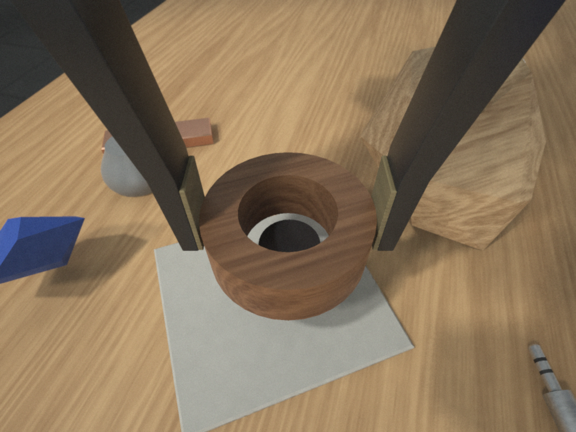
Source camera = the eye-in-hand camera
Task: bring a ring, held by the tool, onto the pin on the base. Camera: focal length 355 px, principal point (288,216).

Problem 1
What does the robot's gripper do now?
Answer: It's lined up and straight, so guide it straight on.

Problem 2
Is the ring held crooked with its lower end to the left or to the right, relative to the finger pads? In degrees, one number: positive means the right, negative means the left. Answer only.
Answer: 0

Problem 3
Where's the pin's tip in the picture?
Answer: (289,243)

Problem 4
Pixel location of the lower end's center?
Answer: (288,246)

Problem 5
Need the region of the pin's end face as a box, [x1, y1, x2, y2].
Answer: [258, 219, 320, 270]

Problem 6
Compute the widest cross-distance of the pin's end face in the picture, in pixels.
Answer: 62 px

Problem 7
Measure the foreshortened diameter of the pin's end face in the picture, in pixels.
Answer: 51 px

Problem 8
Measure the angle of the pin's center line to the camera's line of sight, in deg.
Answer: 35°

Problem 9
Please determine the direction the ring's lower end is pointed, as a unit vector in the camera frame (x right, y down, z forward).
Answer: [0.01, 0.63, 0.77]

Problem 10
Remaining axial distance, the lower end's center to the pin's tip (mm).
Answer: 1.6 mm

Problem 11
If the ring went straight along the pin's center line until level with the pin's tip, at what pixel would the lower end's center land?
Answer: (288,249)

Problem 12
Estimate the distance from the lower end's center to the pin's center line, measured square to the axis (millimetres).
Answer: 2.4 mm
